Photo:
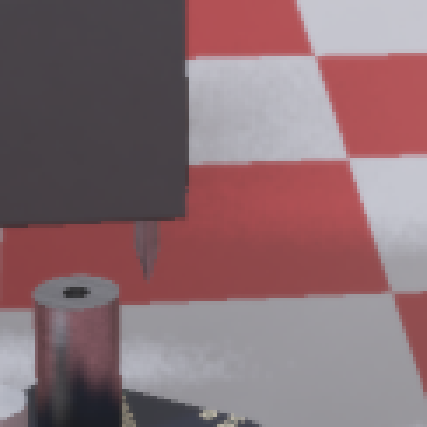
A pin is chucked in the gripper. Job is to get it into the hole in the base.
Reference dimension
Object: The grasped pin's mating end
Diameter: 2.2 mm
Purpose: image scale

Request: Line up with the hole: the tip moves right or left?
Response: left
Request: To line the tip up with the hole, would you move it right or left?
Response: left
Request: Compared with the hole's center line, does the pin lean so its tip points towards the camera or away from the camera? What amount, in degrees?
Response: Unclear from this view: probably between 15° towards and 22° away. I'd look again from closer, or from another side.
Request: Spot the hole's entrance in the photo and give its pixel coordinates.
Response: (76, 292)
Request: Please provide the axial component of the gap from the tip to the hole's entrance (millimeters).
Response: 1.2 mm
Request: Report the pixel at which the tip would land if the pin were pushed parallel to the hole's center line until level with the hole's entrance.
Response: (148, 292)
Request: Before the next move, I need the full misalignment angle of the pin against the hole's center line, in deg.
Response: 1°
